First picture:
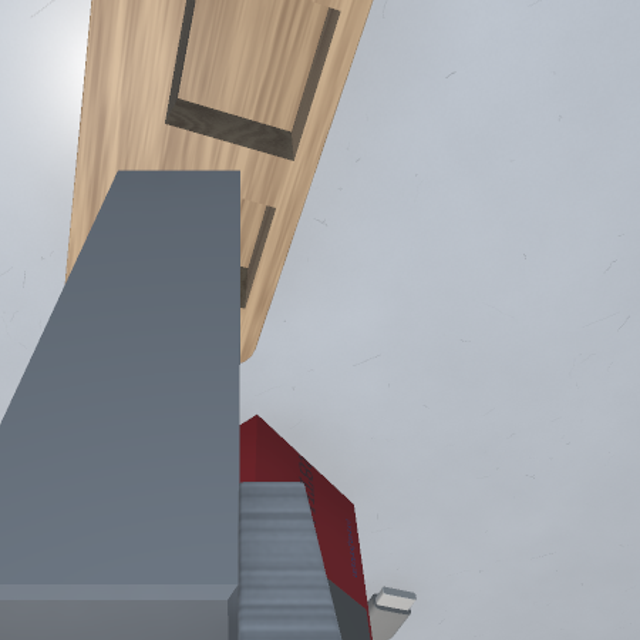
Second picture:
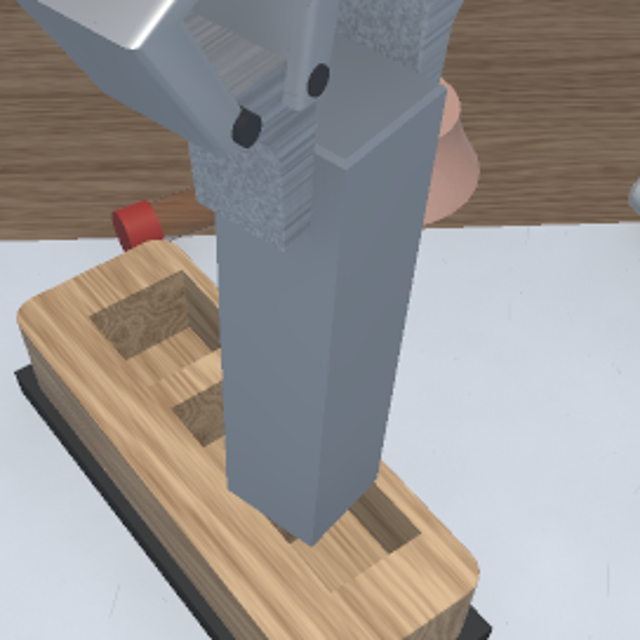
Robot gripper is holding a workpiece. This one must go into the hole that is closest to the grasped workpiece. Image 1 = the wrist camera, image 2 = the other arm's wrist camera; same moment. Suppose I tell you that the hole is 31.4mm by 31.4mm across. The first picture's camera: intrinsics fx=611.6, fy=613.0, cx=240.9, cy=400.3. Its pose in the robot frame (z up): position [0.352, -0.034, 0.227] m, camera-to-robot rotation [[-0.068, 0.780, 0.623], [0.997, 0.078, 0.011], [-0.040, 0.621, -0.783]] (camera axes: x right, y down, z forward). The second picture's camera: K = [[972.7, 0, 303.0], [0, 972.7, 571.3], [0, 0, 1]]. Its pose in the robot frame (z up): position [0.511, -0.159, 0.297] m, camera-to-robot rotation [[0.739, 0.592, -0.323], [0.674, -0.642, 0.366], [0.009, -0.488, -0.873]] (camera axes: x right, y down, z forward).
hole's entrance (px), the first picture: [204, 246]
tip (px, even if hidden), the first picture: [183, 227]
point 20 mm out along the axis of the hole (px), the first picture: [197, 280]
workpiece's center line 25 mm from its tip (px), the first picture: [174, 274]
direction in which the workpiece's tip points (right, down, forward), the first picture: [0.00, -0.63, 0.78]
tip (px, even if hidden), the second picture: [302, 486]
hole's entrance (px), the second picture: [341, 522]
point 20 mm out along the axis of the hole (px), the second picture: [344, 481]
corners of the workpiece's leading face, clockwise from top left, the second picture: [232, 490], [294, 430], [371, 481], [310, 545]
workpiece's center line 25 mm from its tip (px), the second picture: [306, 426]
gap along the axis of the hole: 12.5 mm
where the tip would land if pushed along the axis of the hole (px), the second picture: [302, 511]
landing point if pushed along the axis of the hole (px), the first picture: [188, 208]

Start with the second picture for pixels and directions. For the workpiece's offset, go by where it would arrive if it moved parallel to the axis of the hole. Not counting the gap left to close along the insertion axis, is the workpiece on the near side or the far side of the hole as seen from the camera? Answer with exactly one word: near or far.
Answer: far

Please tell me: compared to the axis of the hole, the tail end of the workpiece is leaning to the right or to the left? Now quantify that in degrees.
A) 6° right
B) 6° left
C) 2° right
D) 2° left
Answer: C

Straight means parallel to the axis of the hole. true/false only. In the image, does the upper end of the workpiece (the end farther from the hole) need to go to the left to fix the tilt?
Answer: true

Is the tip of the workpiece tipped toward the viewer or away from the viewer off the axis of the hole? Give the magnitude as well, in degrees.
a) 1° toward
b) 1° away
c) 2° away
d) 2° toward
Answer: d

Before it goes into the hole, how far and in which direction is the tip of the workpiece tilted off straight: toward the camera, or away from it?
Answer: 2° toward the camera

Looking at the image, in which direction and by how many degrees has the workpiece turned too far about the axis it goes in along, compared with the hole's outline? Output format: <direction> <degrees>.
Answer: counterclockwise 15

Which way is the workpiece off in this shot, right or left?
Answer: It's off to the left.

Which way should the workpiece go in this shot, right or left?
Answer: It should go right.
